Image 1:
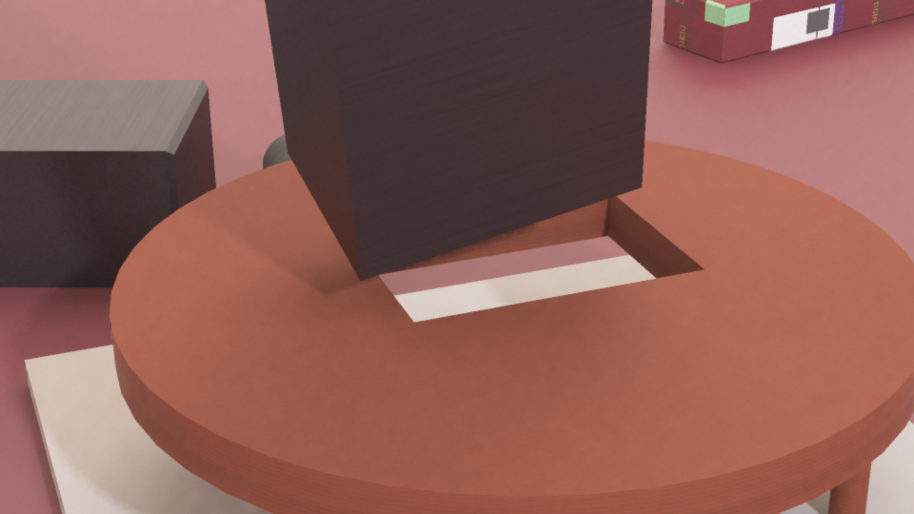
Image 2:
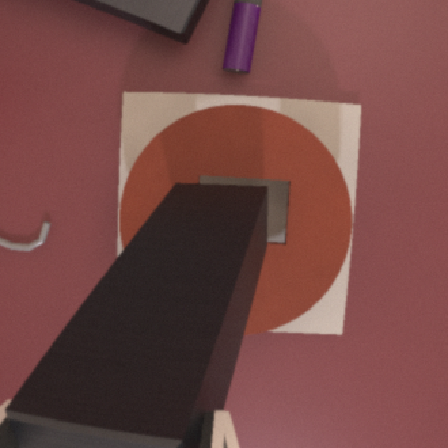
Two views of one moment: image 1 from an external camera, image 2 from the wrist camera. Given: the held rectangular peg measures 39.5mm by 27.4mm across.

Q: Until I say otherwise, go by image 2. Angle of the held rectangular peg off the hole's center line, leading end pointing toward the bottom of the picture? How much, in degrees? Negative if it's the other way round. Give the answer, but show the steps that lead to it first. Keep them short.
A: Leading end at (222, 213)
50 mm back along its center line: (196, 267)
If it were straight, that would be at (218, 228)
The difference has a component of 40.6 px toward the bottom of the picture
At about 2.85 px/mm, that's 40.6 / 2.85 = 14.2 mm
Its rear end leans asin(14.2 / 50) = 16° that way, so its leading end points toward the top of the picture
So: -16

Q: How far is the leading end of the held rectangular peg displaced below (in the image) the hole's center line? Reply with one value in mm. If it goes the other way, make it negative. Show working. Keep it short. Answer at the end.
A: Leading end at (222, 213), hole at (242, 210)
Gap along the axis ≈ 12.7 mm
Pushed straight in, it lands at (223, 210)
Its miss has a component of 0.1 px toward the bottom of the picture
Scale that way ≈ 2.18 px/mm
Offset = 0.1 / 2.18 = 0.0 mm
So: 0.0

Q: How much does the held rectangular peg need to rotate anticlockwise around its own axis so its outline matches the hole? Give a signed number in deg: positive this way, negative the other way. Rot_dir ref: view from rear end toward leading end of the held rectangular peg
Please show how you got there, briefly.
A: Across its leading end, its midline runs from (181, 211) to (265, 215)
Matched to the hole, that would run from (181, 209) to (265, 217)
So it's rolled about 3° anticlockwise
So: -3

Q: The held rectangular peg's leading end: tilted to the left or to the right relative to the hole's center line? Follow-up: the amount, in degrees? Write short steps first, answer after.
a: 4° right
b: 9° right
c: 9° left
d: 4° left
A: Leading end at (222, 213)
50 mm back along its center line: (196, 267)
If it were straight, that would be at (218, 228)
The difference has a component of 23.1 px to the left
At about 2.89 px/mm, that's 23.1 / 2.89 = 8.0 mm
Its rear end leans asin(8.0 / 50) = 9° that way, so its leading end points to the right
So: b
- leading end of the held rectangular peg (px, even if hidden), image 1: (461, 176)
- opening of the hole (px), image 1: (520, 250)
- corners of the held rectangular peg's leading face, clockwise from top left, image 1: (299, 162), (545, 86), (629, 191), (366, 279)
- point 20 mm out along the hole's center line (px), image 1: (521, 115)
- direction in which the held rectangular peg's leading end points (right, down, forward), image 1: [0.04, 0.72, 0.70]
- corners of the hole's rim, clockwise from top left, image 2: (198, 175), (290, 180), (286, 244), (195, 239)
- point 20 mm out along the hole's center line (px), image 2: (243, 215)
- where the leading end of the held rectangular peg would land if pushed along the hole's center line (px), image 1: (462, 262)

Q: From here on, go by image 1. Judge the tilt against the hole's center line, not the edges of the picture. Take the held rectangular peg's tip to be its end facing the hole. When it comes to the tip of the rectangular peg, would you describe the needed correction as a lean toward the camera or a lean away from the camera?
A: Toward
